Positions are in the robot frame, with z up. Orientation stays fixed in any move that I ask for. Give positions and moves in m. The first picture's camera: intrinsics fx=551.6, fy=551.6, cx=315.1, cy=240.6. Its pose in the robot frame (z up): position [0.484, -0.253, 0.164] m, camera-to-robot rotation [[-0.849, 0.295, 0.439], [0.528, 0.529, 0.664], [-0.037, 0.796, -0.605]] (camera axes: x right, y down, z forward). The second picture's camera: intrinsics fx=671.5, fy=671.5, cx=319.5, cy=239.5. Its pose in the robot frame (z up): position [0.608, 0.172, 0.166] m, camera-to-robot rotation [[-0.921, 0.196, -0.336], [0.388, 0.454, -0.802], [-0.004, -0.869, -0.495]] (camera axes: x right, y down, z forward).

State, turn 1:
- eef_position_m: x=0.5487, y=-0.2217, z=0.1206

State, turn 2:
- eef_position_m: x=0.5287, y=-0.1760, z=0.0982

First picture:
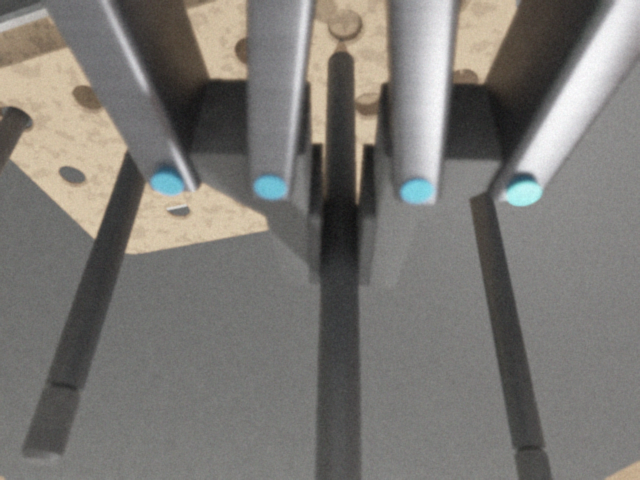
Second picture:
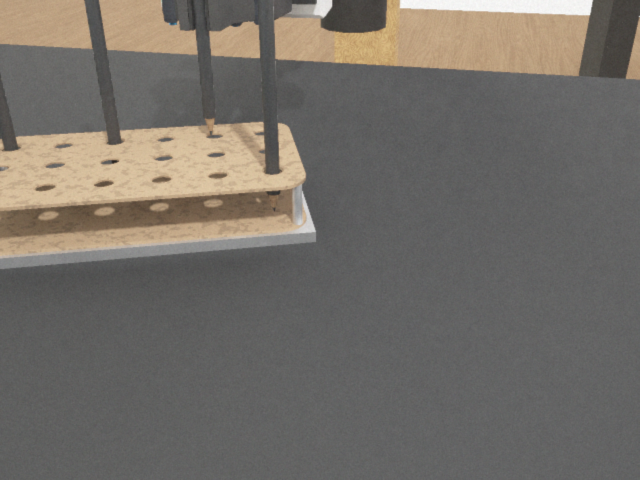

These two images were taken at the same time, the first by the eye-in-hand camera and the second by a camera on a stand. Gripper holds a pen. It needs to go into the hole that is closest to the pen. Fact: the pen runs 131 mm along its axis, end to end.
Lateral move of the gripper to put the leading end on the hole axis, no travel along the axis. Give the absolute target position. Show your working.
Now at x=0.5287, y=-0.1760, z=0.0982
Move by x=-0.0022, y=-0.0020, z=0.0000
x: 0.5287 - 0.0022 = 0.5265
y: -0.1760 - 0.0020 = -0.1780
z: 0.0982 + 0.0000 = 0.0982
=> x=0.5265, y=-0.1780, z=0.0982
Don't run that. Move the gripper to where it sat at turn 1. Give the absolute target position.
x=0.5487, y=-0.2217, z=0.1206
